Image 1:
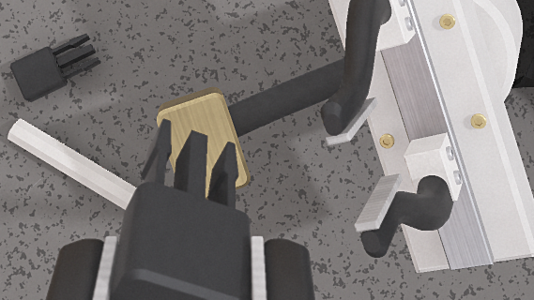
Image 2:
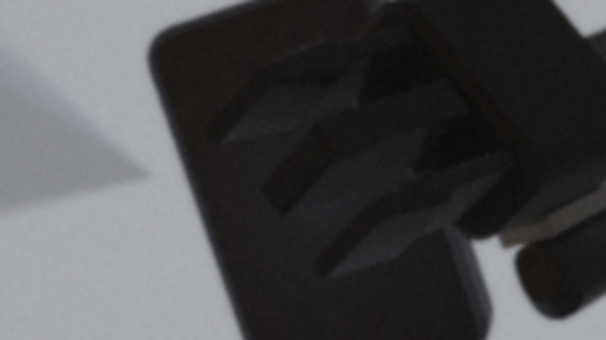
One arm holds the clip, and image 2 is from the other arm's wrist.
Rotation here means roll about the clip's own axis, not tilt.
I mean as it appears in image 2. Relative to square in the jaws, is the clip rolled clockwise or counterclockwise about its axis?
counterclockwise

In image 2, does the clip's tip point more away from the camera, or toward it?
toward
